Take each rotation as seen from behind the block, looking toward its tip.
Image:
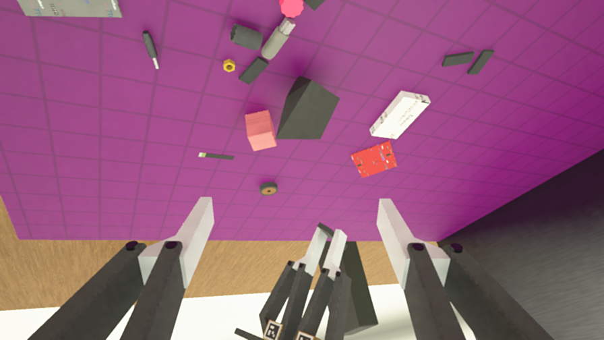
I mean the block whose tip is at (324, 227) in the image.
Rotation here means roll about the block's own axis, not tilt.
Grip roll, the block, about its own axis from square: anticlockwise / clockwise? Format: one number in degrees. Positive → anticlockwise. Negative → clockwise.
19.5
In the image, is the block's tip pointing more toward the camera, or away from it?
toward
